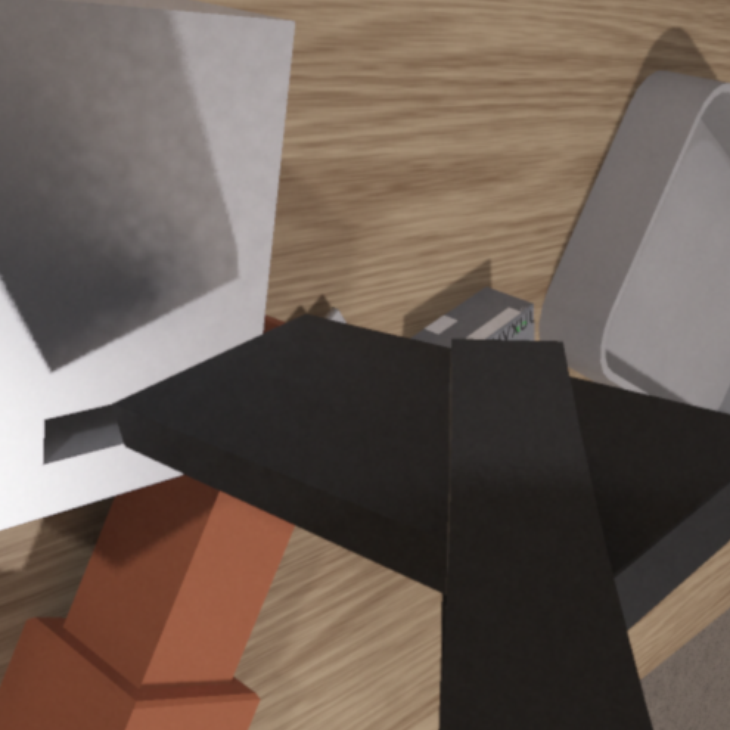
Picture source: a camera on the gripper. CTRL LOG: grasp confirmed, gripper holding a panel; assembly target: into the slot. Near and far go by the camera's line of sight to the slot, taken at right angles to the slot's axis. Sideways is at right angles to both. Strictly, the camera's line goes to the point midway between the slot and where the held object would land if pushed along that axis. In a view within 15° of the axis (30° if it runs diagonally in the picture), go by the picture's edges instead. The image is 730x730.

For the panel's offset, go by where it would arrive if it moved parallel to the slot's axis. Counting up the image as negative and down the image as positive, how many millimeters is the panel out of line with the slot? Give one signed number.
-10.3 mm

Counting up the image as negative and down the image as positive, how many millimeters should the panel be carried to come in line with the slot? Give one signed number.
+10.3 mm

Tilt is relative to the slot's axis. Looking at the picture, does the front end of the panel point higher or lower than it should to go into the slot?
lower

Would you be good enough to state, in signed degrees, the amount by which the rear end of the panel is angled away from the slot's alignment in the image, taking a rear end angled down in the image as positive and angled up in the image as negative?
-5°

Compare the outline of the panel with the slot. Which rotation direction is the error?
Counterclockwise

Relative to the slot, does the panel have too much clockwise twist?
No.

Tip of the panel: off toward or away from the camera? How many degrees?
Away, 11°

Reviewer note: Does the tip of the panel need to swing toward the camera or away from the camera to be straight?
The tip needs to swing 11° toward the camera.
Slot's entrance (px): [144, 417]
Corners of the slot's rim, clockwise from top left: [43, 419], [233, 375], [229, 416], [42, 465]
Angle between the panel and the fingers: 48 degrees
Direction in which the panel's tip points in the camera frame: [-0.68, -0.20, 0.70]
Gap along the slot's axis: 12.3 mm
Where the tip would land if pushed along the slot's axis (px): [164, 348]
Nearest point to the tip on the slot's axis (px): [197, 448]
